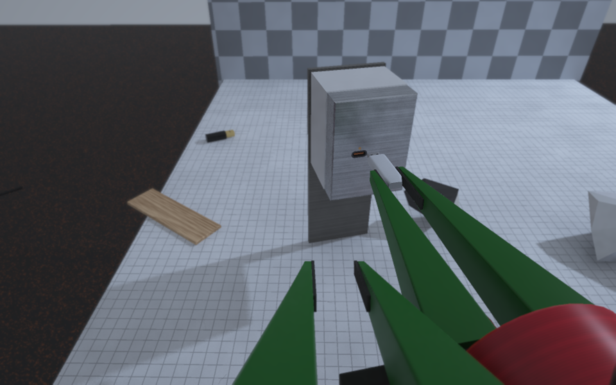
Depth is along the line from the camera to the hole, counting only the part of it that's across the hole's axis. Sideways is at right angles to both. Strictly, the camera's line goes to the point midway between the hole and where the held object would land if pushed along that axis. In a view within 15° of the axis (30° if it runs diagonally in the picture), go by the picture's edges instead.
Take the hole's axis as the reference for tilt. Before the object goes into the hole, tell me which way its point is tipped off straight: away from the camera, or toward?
Away

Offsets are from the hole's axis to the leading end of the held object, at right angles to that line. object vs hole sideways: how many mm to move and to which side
6.9 mm, left

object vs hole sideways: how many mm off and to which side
6.9 mm, right

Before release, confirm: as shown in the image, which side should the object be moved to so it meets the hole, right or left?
Left
